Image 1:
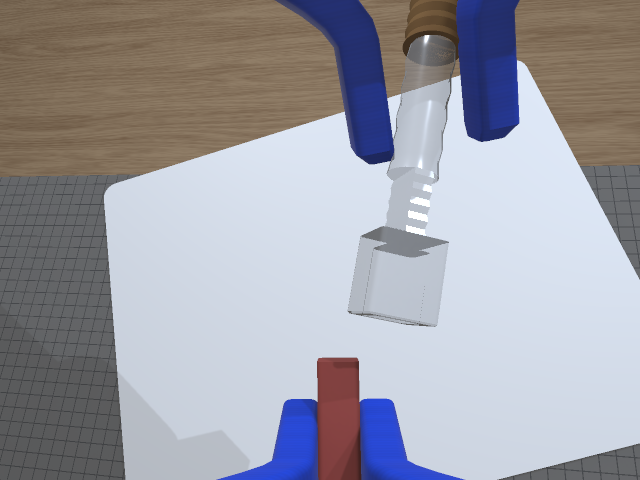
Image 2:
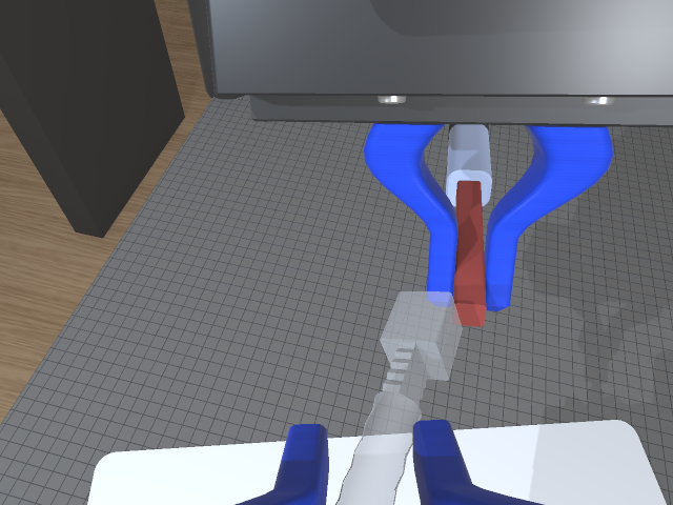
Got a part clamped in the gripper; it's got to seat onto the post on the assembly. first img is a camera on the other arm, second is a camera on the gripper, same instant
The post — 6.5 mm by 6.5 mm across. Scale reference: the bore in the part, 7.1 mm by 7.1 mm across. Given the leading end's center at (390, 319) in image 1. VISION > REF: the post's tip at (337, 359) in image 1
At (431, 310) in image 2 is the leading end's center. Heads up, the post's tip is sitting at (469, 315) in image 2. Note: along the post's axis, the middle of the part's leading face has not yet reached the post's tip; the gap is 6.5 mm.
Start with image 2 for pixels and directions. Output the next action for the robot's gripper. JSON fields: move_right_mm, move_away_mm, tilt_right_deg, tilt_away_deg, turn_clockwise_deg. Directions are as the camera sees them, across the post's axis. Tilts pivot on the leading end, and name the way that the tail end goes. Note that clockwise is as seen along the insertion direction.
{"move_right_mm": 7.5, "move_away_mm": 7.3, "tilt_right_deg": 11, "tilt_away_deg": -3, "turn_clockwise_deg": 16}

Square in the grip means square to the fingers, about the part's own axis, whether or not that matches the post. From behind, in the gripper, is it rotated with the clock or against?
against
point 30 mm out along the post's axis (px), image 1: (335, 178)
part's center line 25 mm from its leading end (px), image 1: (414, 161)
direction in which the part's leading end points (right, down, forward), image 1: [-0.18, 0.97, -0.19]
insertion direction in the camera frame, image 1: [0.01, 0.99, -0.14]
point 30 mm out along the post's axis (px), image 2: (469, 444)
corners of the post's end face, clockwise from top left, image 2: (454, 302), (486, 305), (483, 327), (452, 324)
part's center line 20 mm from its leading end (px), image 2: (402, 394)
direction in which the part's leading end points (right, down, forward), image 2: [0.37, -0.64, 0.67]
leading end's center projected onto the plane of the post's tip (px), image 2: (432, 287)
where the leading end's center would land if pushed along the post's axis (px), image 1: (391, 364)

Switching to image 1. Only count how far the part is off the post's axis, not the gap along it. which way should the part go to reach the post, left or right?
left

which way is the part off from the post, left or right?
right
